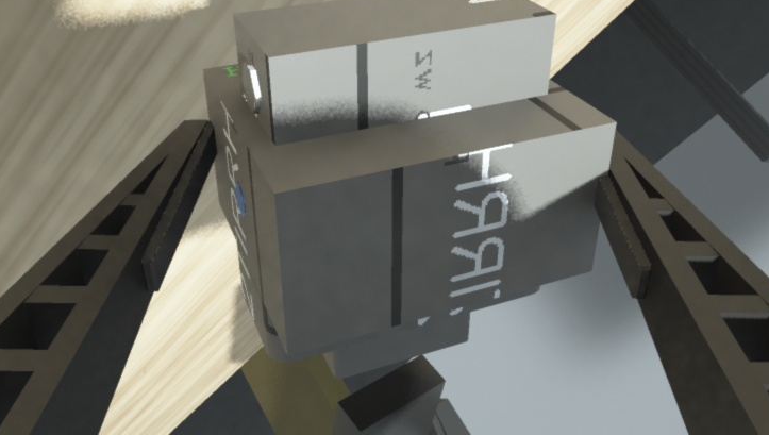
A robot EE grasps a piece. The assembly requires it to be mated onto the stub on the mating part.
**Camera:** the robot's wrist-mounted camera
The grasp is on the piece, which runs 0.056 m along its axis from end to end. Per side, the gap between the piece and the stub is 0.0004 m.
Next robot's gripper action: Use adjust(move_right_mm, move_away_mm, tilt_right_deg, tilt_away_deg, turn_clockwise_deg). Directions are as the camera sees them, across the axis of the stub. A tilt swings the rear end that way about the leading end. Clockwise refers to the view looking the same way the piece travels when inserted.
adjust(2.3, -1.5, 9, -9, -15)
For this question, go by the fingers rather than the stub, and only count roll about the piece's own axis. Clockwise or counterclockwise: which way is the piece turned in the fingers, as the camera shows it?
counterclockwise
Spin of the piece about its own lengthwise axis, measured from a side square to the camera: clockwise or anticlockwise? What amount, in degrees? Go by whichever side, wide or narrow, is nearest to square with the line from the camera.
24° anticlockwise
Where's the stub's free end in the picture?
(392, 391)
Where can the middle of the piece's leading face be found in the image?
(391, 339)
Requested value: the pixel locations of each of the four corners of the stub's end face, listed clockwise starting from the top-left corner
(337, 402), (422, 354), (445, 380), (360, 432)
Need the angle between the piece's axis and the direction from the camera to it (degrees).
48
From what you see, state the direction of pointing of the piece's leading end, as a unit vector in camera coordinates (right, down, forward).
[0.01, 0.86, 0.50]
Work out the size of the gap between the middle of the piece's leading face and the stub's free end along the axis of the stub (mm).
11.9
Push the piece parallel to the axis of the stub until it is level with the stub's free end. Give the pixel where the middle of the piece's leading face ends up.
(381, 380)
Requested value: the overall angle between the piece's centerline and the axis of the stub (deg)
13
